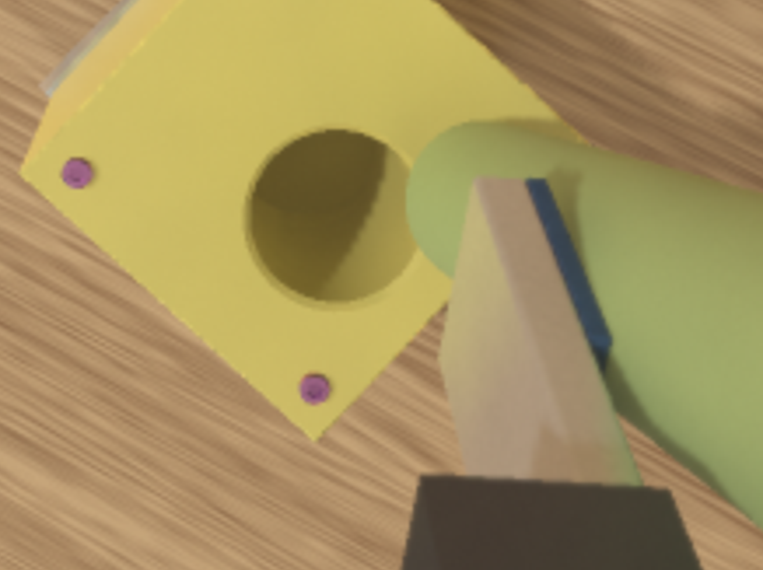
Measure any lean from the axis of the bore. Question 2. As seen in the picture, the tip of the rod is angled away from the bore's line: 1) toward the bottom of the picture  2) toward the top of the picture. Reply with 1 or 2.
1
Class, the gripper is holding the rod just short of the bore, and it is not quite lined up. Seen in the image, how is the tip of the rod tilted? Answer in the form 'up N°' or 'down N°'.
down 8.6°
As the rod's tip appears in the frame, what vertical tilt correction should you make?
Tip tilted up
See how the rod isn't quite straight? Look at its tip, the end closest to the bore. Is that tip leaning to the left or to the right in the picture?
Left
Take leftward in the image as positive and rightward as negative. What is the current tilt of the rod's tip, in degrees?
1.7°
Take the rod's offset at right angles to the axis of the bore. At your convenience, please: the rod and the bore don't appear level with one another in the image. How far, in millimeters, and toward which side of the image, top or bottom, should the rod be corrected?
Toward the bottom, 4.5 mm
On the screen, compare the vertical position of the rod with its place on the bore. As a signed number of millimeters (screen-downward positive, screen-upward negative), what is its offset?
-4.5 mm
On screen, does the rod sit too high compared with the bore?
Yes
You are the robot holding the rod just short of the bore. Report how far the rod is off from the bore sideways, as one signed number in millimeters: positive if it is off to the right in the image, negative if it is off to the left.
+17.3 mm
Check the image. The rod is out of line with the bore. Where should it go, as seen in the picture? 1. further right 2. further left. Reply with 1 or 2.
2
